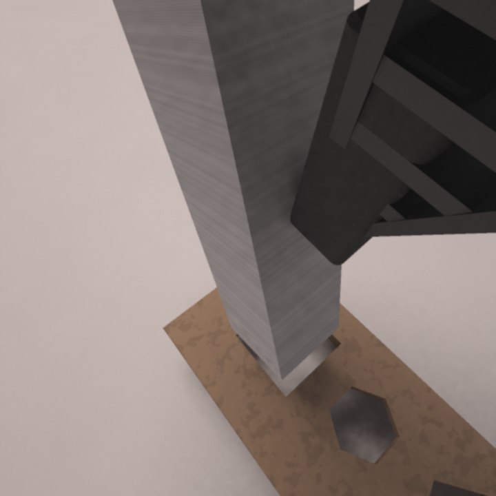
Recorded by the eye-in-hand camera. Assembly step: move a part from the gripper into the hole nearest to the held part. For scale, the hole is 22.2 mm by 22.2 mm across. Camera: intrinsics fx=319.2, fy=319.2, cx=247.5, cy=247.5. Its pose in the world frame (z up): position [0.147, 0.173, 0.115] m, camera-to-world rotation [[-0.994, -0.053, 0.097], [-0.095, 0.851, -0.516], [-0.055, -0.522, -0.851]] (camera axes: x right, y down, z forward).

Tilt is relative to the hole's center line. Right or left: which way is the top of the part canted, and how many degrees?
Left, 10 degrees
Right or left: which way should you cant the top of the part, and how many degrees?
Right, 10 degrees
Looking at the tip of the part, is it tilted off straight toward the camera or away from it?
Toward
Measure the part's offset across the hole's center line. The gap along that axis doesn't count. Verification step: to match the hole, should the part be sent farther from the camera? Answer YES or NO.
YES
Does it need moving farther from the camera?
Yes.
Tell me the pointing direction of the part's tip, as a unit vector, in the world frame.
[-0.14, 0.25, -0.96]
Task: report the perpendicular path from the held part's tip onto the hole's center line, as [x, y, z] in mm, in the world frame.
[-1.6, -1.5, 0.0]
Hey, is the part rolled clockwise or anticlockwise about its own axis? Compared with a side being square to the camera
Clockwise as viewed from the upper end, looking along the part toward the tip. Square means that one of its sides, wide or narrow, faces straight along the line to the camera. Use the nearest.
Anticlockwise
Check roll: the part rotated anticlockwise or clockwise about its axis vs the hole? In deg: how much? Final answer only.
Anticlockwise, 1°
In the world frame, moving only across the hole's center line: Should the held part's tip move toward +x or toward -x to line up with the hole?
-x
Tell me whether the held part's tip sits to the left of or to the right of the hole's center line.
Left
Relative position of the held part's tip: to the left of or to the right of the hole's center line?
Left
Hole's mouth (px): [287, 339]
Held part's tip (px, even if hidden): [283, 330]
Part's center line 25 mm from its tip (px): [273, 264]
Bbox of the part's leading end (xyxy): [238, 293, 331, 375]
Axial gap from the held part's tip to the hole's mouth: 14 mm
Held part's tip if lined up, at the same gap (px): [290, 325]
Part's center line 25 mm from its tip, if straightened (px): [289, 291]
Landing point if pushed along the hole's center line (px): [282, 343]
